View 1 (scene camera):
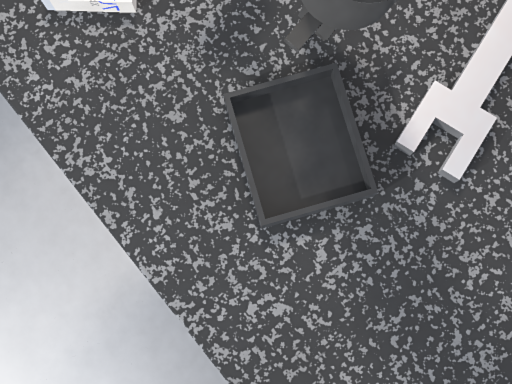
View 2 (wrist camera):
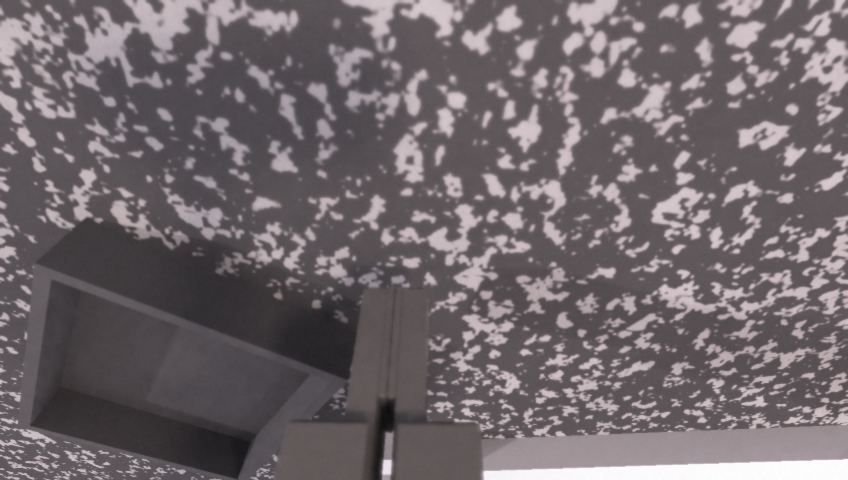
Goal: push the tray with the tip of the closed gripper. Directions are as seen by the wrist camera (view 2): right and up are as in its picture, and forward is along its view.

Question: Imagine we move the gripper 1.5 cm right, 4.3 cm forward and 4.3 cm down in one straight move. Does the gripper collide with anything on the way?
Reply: No.
